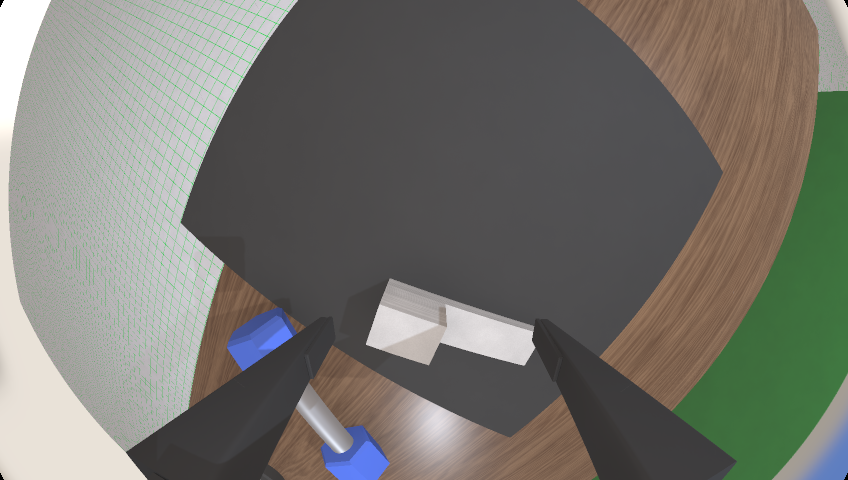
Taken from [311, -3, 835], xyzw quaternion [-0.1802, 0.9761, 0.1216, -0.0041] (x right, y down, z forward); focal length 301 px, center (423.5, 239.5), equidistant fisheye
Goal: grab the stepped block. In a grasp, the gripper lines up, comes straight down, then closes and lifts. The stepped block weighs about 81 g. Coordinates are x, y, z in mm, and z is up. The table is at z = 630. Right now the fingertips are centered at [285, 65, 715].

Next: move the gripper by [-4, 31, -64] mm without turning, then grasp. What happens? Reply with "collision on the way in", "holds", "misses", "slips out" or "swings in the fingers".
holds

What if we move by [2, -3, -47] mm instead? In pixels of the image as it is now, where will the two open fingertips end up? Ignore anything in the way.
[354, 284] and [509, 285]

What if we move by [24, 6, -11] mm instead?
[296, 308] and [480, 314]

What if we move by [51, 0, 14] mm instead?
[229, 298] and [432, 311]

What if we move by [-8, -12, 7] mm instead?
[352, 319] and [564, 318]

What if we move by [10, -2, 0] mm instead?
[316, 316] and [518, 320]

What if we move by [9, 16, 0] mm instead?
[311, 345] and [502, 351]

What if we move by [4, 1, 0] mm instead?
[326, 326] and [525, 329]
